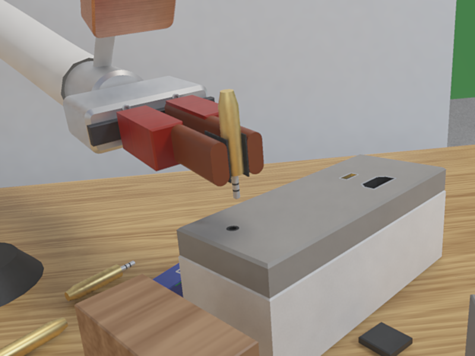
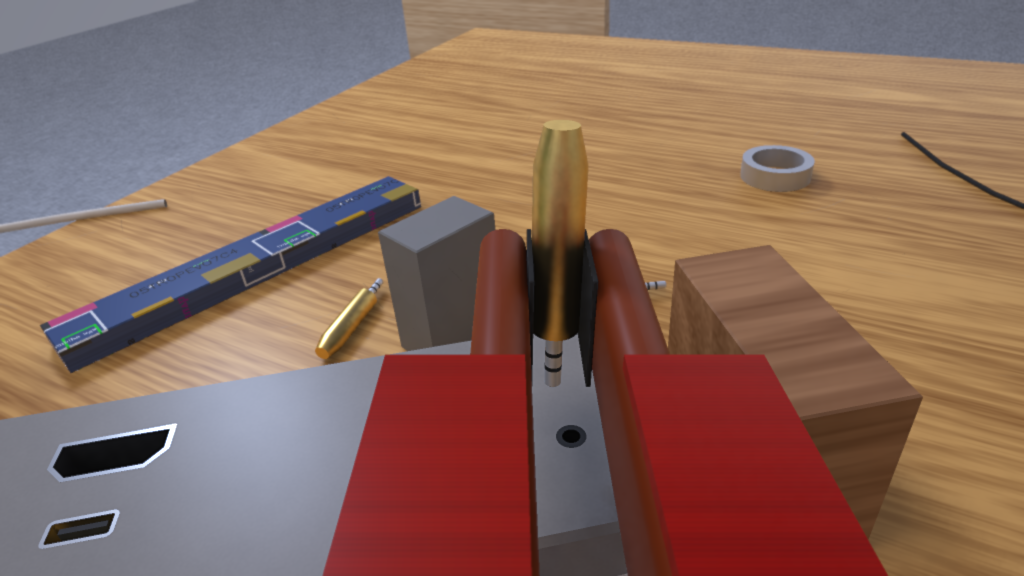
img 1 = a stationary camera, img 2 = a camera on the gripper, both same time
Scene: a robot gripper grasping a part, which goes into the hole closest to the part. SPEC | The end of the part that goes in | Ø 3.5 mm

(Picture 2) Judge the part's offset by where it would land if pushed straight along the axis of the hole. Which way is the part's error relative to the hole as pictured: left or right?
Left

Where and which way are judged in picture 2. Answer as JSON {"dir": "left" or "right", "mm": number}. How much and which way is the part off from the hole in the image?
{"dir": "left", "mm": 4}

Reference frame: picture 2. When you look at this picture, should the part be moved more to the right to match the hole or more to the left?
right

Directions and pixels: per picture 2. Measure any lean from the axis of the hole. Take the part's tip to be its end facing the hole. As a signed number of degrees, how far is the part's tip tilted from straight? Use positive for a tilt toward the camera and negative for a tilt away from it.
+5°

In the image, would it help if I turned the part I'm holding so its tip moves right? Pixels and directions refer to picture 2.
Yes

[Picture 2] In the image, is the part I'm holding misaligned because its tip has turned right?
No

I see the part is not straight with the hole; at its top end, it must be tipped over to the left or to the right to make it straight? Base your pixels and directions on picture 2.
It must be tipped to the left.
